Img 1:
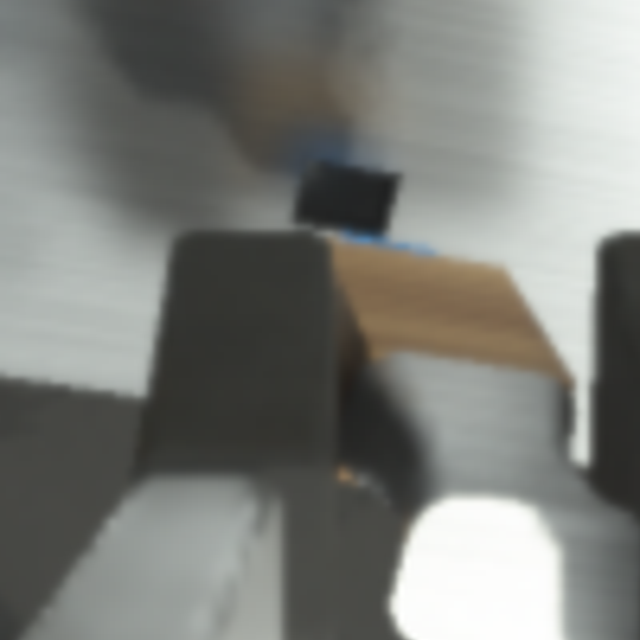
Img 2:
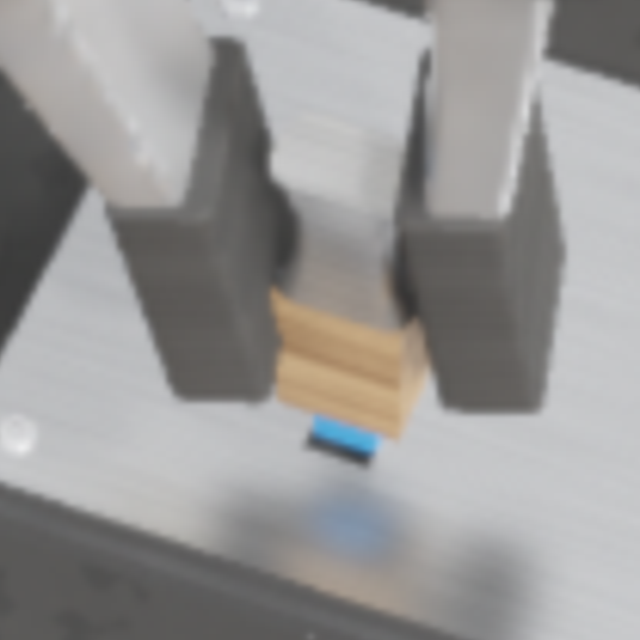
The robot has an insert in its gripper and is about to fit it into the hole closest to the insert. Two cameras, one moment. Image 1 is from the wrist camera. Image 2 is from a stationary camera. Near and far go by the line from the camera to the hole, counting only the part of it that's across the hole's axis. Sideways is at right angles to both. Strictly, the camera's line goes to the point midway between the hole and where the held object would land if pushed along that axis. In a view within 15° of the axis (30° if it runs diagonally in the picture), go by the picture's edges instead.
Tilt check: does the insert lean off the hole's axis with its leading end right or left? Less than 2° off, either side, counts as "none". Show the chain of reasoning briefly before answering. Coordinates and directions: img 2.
Leading end at (353, 427)
30 mm back along its center line: (352, 258)
If it were straight, that would be at (351, 258)
The difference has a component of 1.2 px right
At about 10.7 px/mm, that's 1.2 / 10.7 = 0.1 mm
Its tail end leans asin(0.1 / 30) = 0° that way
=> none
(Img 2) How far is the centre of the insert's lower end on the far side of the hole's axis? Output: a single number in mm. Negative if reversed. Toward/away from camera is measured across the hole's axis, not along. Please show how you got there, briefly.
Img 2: leading end at (353, 427), hole at (344, 437)
Img 1: leading end at (380, 269), hole at (346, 199)
Let g be the gap along the axis, d the offset away from img 2's camera, and s the offset to the right in img 2
s ≈ 0.9 mm
In img 2 it looks 1.1 mm out along the axis: 0.53 g + 0.85 d = 1.1
In img 1 it looks 5.5 mm out along the axis: 0.37 g - 0.9 d + 0.24 s = 5.5
Solving: g = 6.9 mm, d = -3.0 mm
=> -3.0
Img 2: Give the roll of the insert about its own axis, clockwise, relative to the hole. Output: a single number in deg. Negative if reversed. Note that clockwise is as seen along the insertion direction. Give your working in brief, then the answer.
Across its leading end, its midline runs from (322, 416) to (384, 437)
Matched to the hole, that would run from (322, 416) to (384, 437)
So it's rolled about 0°
=> 0
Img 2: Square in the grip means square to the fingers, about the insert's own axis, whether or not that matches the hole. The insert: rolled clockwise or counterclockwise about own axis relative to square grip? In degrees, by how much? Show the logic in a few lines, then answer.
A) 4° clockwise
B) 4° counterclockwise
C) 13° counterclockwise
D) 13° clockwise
Across its leading end, its midline runs from (322, 416) to (384, 437)
Square in the fingers, that would run from (320, 423) to (386, 431)
So it's rolled about 13° clockwise
=> D
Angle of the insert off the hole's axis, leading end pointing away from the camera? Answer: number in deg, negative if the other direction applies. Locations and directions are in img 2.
0
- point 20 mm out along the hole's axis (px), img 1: (395, 303)
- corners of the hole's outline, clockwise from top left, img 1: (306, 159), (400, 175), (385, 239), (291, 223)
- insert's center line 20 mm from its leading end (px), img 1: (437, 386)
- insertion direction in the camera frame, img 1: [-0.15, -0.28, 0.95]
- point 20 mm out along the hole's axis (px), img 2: (343, 331)
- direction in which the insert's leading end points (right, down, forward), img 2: [-0.03, 0.45, 0.89]
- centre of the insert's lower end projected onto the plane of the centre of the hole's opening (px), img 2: (353, 462)
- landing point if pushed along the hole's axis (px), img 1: (364, 235)
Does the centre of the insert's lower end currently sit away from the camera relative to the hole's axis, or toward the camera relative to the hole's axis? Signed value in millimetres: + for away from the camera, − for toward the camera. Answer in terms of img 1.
+3.1
